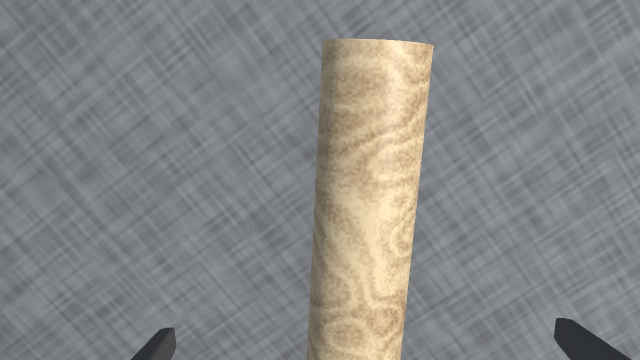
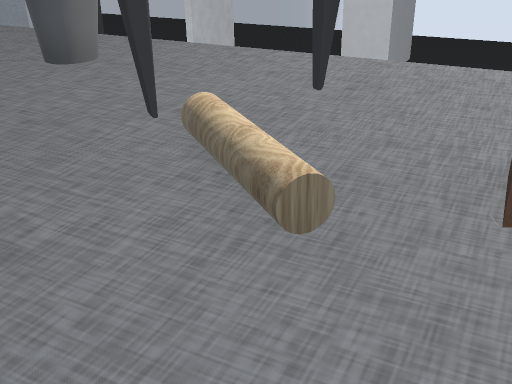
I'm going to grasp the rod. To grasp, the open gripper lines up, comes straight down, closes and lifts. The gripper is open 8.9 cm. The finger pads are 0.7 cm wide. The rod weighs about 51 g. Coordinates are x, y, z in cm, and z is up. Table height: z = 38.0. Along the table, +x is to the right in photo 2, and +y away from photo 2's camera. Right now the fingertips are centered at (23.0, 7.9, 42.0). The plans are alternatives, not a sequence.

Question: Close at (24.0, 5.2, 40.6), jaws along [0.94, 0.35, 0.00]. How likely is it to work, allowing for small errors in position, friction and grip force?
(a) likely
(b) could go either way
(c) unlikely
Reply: c

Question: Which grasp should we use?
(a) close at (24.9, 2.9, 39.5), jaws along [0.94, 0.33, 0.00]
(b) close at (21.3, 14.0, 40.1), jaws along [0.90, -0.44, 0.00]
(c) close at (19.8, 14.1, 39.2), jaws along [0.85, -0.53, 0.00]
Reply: (a)

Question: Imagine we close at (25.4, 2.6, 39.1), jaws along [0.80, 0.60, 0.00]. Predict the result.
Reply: It's held firmly, and lifts cleanly.

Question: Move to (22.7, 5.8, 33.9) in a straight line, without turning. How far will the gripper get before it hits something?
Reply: About 4.2 cm

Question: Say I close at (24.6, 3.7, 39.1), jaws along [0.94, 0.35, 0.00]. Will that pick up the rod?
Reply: Yes.

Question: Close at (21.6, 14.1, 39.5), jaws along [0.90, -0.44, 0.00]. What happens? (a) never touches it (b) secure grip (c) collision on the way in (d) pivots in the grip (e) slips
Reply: e

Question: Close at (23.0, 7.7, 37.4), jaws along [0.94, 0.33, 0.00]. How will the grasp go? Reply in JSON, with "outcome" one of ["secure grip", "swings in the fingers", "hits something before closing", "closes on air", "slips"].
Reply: {"outcome": "hits something before closing"}

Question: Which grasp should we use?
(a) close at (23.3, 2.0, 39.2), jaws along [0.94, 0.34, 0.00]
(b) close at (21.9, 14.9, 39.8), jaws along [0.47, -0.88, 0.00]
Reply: (a)

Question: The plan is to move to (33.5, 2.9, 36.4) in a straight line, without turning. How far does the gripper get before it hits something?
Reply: About 5.4 cm

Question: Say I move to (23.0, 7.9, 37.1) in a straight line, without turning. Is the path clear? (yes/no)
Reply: no
